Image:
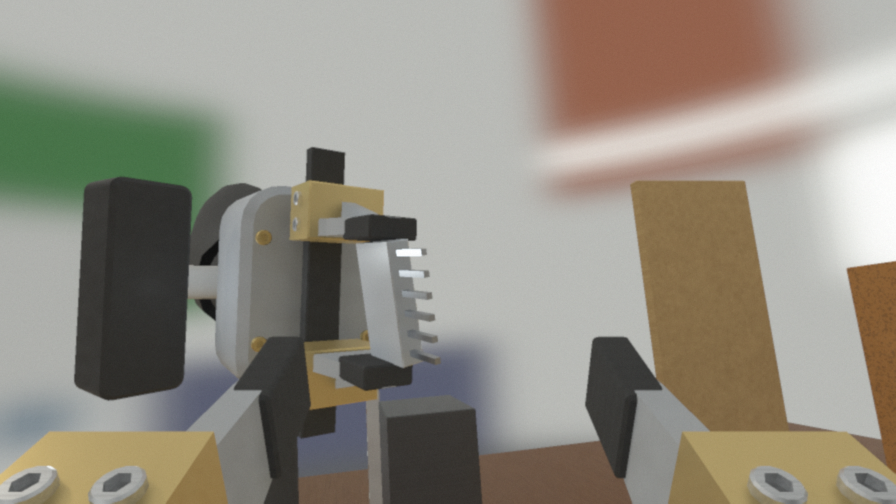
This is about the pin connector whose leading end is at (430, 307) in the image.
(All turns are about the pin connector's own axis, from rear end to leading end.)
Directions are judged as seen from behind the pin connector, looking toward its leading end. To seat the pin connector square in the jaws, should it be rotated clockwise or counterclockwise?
Counterclockwise
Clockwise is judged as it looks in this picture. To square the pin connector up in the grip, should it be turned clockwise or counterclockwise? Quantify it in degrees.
Clockwise, 10.6°
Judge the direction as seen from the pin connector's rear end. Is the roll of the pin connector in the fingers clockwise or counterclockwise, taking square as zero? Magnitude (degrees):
Clockwise, 10.6°
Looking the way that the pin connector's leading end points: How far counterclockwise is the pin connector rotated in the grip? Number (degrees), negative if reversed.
-10.6
